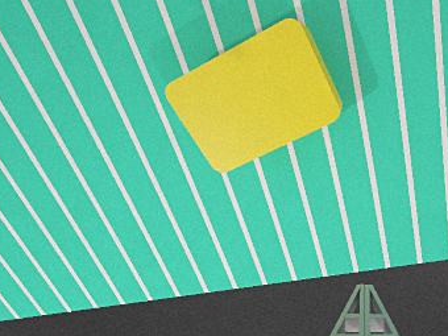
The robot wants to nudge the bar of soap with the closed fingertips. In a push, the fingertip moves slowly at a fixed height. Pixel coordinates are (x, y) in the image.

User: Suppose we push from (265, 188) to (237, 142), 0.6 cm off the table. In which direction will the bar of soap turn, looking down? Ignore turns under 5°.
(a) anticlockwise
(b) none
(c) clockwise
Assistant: c
